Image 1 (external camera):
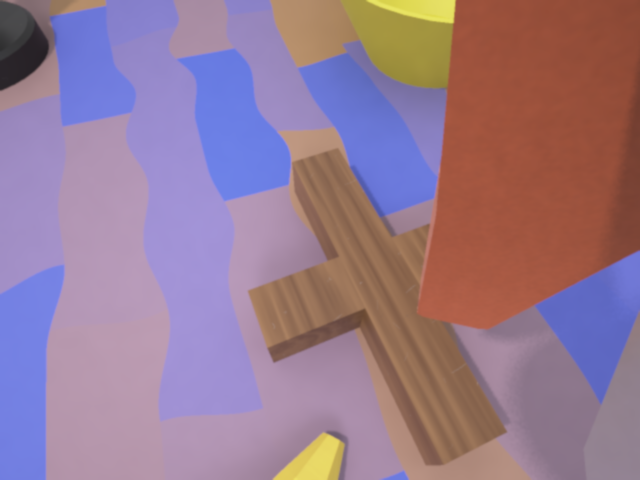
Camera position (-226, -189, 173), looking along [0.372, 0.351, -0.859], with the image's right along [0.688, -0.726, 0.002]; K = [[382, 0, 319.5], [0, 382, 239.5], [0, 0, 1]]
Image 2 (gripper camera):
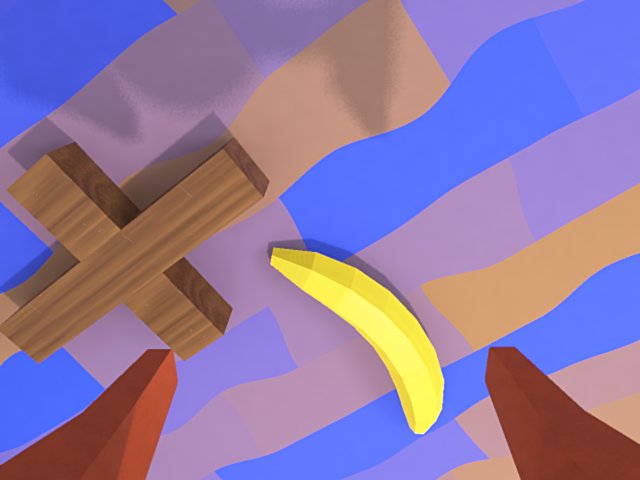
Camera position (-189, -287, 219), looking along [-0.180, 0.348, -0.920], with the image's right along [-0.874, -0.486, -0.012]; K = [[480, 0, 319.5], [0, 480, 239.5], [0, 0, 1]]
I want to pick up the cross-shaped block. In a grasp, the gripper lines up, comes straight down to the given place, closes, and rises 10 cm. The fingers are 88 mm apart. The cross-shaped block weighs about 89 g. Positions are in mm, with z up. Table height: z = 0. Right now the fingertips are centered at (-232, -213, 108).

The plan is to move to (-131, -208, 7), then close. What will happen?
A finger hits the cross-shaped block on the way in.

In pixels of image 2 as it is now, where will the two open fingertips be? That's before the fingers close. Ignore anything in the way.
(25, 138) and (222, 135)

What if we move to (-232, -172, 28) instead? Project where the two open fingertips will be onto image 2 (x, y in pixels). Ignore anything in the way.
(191, 319) and (380, 317)

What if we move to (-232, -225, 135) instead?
(159, 407) and (556, 405)
